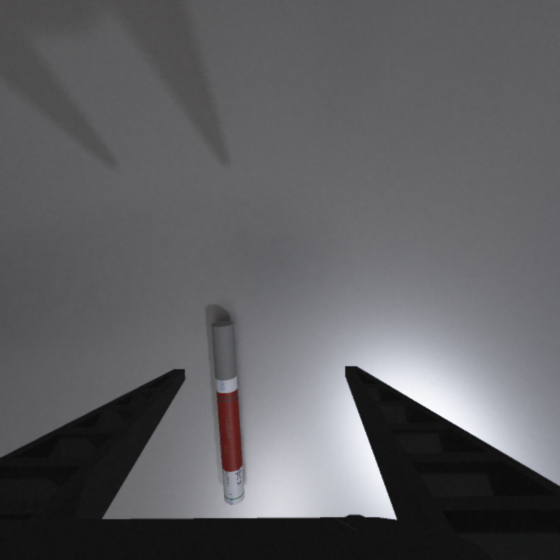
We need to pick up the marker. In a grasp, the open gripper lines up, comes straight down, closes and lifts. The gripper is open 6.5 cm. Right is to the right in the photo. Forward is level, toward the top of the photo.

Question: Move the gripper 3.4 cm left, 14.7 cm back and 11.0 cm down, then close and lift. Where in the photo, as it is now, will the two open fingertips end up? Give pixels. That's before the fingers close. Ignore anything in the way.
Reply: (191, 492) and (272, 491)

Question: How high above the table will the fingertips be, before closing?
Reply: 0.6 cm

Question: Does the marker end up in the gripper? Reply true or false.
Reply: true

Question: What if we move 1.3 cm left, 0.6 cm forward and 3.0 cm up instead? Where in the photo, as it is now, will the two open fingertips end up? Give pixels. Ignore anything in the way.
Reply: (115, 395) and (320, 392)

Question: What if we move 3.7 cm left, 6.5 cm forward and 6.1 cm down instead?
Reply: (148, 220) and (263, 216)
